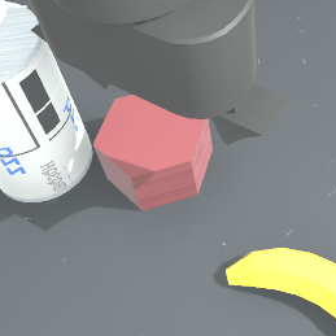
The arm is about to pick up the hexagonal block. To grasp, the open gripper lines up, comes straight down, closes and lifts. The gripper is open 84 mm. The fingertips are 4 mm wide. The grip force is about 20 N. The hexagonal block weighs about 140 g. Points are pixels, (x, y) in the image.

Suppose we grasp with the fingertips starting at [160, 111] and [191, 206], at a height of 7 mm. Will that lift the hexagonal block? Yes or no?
Yes
